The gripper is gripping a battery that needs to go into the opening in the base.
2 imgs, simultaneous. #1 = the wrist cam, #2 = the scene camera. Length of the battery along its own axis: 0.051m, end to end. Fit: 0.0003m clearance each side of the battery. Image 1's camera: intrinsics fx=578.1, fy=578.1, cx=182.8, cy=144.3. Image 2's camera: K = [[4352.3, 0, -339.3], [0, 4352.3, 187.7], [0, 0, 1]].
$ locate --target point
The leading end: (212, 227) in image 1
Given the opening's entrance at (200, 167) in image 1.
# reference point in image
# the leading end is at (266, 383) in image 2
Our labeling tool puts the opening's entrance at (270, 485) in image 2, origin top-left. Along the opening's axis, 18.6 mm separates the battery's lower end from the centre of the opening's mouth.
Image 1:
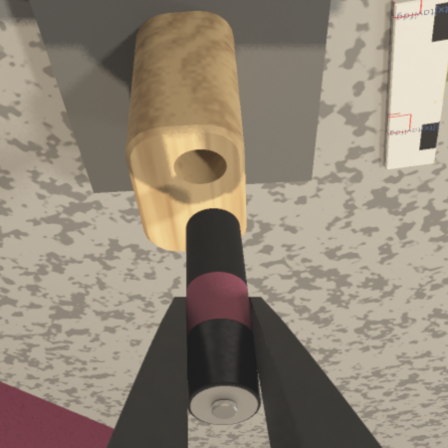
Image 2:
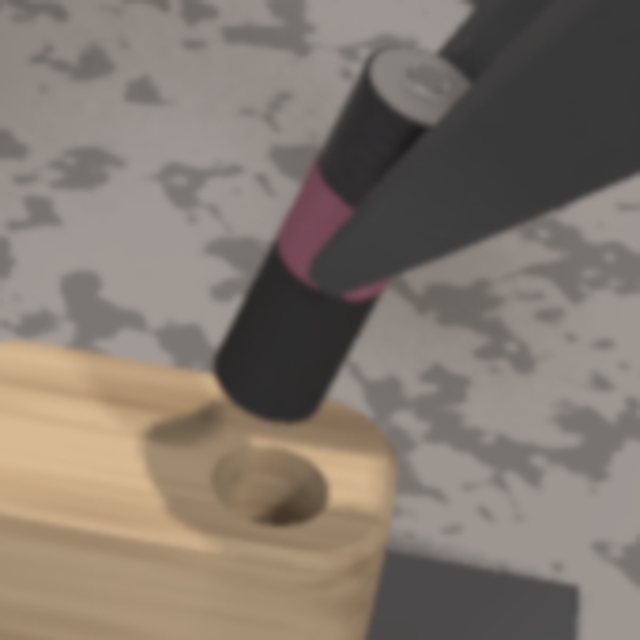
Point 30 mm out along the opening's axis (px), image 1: (202, 259)
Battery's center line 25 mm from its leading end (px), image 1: (217, 302)
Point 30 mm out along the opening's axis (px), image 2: (307, 302)
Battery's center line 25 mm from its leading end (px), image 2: (342, 239)
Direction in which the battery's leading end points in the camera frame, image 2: [-0.27, 0.71, 0.65]
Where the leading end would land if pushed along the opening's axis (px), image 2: (244, 495)
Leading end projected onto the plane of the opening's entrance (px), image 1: (210, 173)

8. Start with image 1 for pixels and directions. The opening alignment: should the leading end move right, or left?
Left

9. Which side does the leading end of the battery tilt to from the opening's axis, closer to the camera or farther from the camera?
Farther

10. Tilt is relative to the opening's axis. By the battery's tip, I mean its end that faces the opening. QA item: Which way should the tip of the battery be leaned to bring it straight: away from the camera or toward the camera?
The tip should be leaned 13° toward the camera.

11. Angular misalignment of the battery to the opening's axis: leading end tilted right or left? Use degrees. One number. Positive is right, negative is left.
-1

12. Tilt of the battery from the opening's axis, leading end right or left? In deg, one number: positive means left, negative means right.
1

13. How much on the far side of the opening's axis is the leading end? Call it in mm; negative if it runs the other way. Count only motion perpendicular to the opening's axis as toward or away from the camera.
2.9

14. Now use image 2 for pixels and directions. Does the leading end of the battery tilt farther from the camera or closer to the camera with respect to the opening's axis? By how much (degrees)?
1° farther
